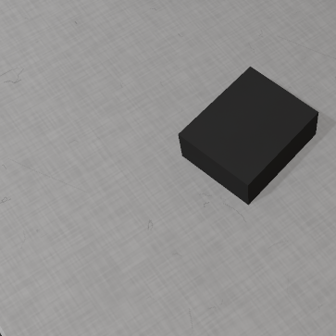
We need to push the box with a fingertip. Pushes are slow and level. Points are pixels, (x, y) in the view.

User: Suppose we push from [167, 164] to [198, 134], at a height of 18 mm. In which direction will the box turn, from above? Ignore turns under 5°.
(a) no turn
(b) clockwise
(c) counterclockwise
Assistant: b
